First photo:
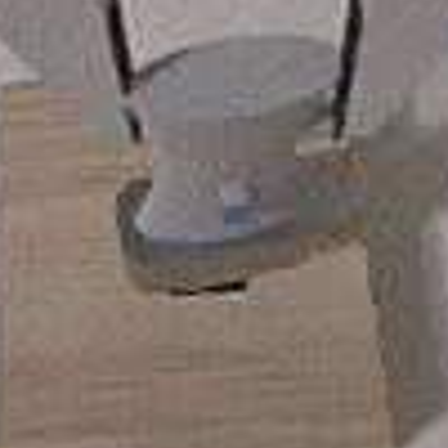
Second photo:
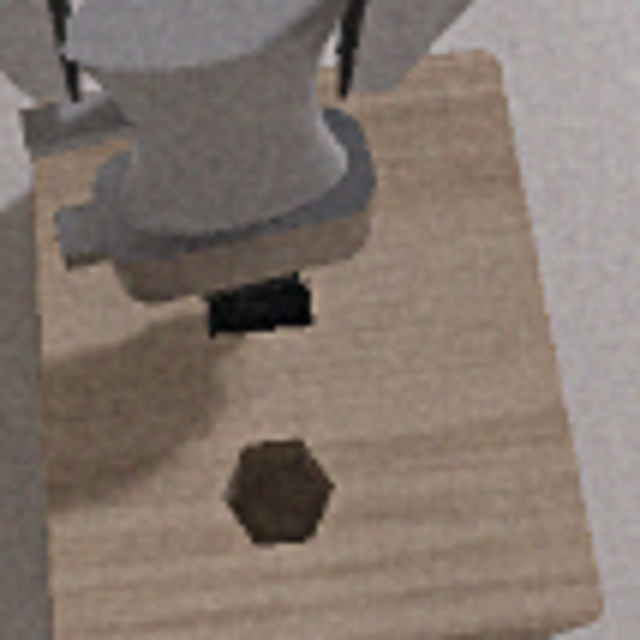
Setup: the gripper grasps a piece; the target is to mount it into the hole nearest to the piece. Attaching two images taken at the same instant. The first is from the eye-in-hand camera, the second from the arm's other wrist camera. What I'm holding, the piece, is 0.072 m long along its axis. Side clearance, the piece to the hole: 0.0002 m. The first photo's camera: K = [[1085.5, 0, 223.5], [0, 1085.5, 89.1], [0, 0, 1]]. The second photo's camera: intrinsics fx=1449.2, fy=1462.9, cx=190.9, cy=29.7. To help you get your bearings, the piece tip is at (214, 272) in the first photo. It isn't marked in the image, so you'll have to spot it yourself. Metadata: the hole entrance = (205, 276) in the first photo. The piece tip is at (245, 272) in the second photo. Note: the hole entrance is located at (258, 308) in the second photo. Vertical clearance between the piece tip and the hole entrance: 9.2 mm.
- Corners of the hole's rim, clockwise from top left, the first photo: (167, 264), (241, 258), (244, 288), (169, 294)
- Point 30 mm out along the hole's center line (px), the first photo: (208, 214)
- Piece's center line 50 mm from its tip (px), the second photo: (223, 115)
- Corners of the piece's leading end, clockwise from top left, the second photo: (194, 264), (287, 243), (296, 279), (202, 301)
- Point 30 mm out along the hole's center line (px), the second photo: (252, 239)
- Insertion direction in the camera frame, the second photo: [0.07, 0.42, 0.90]
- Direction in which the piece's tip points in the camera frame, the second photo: [0.07, 0.44, 0.89]
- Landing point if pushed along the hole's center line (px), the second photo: (247, 291)
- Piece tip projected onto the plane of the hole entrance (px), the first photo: (213, 288)
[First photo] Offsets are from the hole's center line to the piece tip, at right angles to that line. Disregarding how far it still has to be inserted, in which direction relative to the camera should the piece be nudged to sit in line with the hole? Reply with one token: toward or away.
away
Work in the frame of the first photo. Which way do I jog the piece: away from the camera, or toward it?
away
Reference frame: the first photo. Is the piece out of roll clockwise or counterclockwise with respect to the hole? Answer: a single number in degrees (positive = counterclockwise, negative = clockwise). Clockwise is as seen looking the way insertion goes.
7
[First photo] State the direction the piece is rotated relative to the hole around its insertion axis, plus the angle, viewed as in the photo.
counterclockwise, 7°
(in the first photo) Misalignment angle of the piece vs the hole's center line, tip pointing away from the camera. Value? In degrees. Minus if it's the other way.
1
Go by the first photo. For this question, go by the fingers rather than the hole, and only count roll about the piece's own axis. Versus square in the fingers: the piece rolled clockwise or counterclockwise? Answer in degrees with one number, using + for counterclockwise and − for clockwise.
11
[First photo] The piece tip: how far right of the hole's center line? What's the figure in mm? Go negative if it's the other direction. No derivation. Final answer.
1.5
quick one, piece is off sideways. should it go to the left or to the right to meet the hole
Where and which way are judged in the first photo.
to the left
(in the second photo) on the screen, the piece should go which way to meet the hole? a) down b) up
a
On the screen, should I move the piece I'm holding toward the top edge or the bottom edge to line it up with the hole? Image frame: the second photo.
bottom
